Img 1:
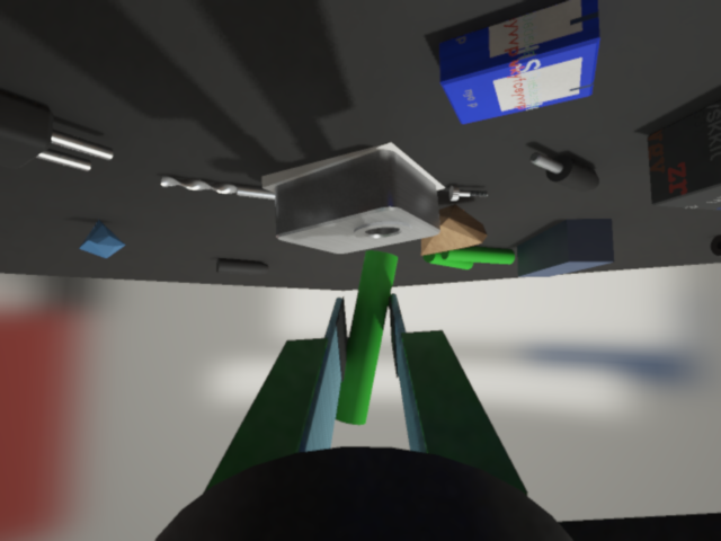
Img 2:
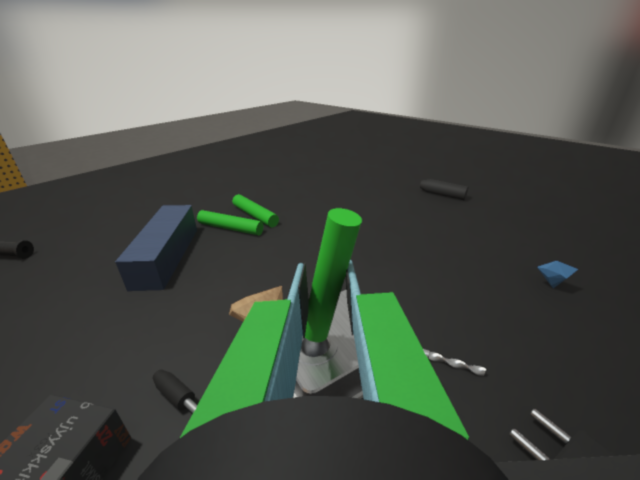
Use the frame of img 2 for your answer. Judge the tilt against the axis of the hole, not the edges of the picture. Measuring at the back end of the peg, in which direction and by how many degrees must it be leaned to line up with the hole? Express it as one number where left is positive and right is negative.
+15.1°

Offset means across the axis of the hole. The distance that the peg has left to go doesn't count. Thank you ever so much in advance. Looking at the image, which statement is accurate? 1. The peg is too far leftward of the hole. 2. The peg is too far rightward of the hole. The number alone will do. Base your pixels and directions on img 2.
2

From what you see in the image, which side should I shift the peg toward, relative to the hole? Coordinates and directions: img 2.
The left
